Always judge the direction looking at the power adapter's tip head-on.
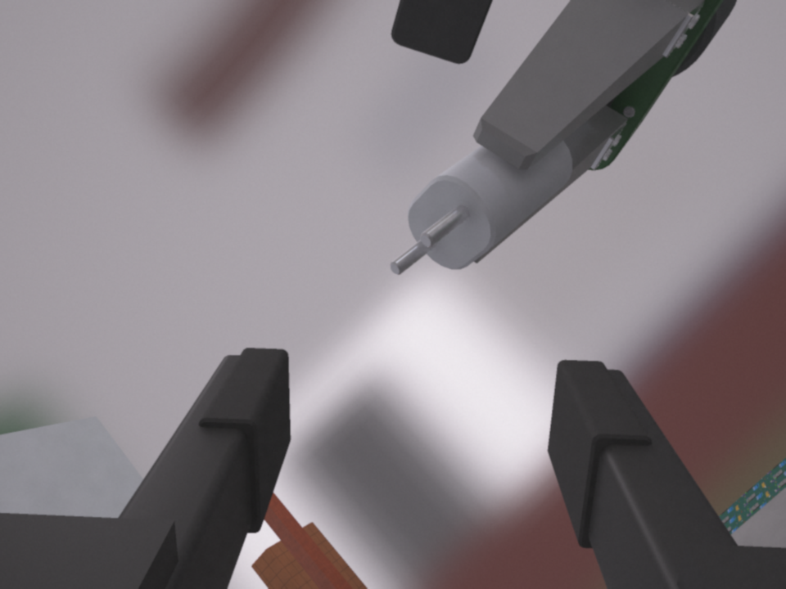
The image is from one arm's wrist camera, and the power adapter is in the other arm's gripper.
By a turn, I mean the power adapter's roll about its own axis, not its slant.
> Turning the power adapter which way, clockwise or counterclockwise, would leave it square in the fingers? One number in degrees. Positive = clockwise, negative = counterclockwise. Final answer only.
-18
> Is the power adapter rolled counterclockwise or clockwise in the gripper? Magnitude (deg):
18° clockwise
